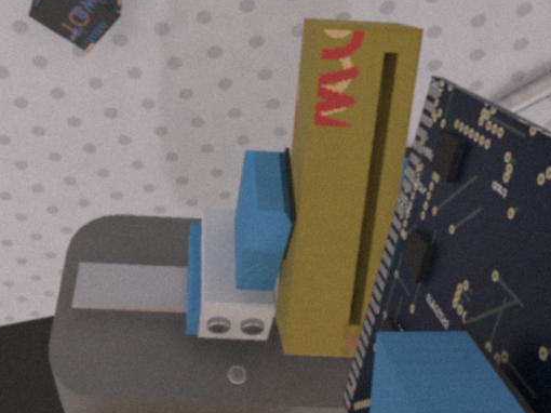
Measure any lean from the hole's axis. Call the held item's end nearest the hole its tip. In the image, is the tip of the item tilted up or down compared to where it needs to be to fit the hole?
up

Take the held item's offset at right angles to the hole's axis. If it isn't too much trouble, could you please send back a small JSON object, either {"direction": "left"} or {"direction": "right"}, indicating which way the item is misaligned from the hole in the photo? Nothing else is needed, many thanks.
{"direction": "left"}

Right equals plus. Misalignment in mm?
-4.7 mm

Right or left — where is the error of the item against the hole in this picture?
Left

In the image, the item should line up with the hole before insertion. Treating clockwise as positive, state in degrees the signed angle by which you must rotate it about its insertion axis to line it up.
-6°

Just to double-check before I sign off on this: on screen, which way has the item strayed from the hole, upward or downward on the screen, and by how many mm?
Upward, 0.6 mm

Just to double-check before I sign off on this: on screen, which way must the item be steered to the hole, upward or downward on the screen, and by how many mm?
Downward, 0.6 mm
